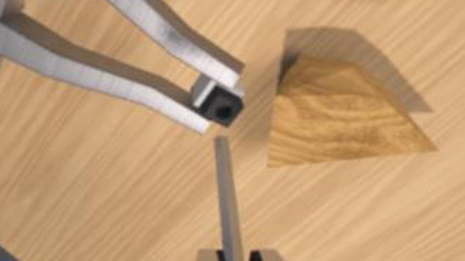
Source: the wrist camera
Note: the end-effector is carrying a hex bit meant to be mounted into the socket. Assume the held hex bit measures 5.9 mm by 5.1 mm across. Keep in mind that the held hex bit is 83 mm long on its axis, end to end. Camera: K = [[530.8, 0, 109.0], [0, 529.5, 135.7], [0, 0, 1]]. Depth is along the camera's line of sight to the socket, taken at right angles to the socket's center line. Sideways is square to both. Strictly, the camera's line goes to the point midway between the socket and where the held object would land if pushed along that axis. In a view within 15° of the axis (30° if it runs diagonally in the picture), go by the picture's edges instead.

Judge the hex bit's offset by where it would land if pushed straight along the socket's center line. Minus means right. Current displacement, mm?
4 mm
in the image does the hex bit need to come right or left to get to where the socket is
right
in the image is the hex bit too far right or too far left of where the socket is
too far left
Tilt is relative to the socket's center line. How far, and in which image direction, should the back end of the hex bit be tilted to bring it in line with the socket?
5° to the right
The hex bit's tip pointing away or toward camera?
away
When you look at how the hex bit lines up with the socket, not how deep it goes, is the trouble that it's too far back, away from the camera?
Yes
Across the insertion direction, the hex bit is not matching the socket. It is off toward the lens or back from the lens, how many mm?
Back from the lens, 2 mm.
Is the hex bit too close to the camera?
No.
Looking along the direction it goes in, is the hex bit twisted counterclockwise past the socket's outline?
Yes.
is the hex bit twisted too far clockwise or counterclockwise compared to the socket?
counterclockwise
